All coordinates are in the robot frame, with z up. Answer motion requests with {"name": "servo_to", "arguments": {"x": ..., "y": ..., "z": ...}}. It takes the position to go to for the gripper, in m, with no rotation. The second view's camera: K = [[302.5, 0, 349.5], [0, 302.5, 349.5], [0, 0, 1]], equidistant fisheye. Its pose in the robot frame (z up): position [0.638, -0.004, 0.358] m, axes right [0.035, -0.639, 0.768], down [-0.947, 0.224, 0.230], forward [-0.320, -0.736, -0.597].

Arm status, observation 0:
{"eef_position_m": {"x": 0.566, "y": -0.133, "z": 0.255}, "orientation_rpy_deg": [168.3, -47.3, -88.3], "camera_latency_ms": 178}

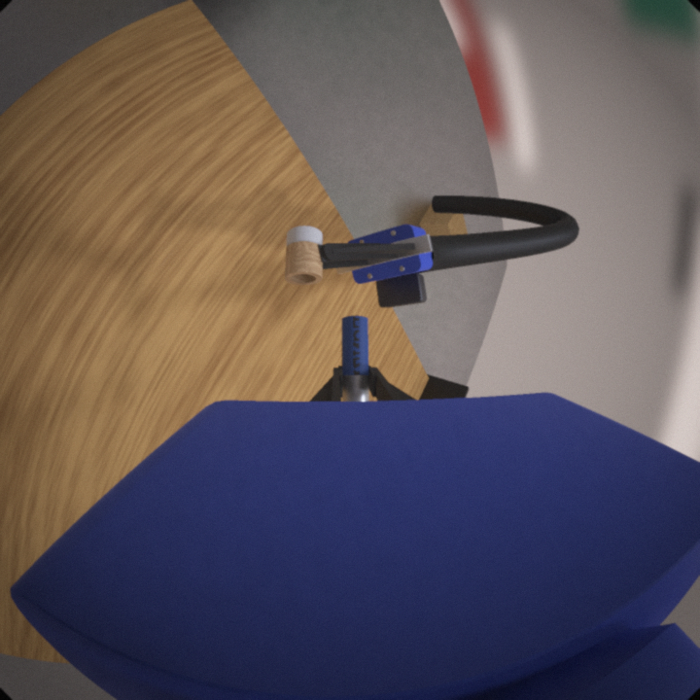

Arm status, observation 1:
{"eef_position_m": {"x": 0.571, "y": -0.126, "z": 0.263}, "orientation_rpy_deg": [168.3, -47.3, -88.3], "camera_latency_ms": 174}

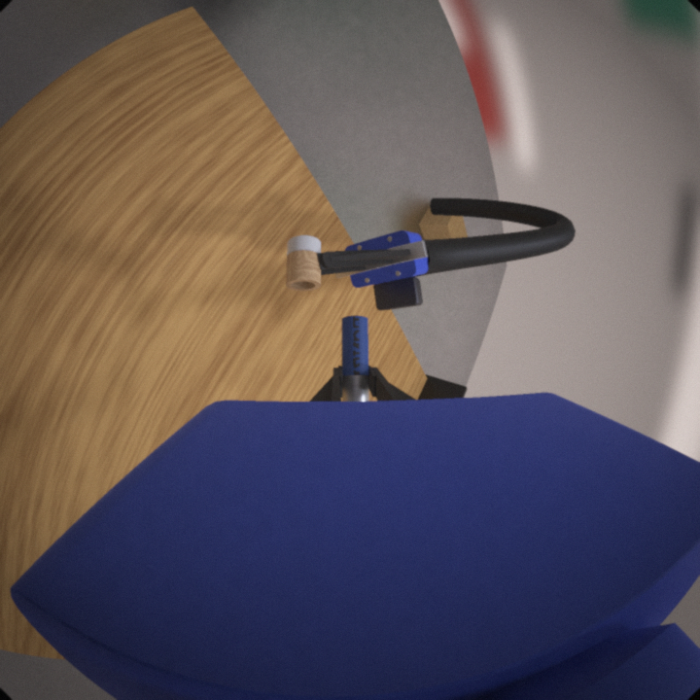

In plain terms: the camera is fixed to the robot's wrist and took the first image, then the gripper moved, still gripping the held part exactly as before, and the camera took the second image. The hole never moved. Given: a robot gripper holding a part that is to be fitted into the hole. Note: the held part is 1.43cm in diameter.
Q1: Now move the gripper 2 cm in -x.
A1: {"name": "servo_to", "arguments": {"x": 0.551, "y": -0.126, "z": 0.263}}
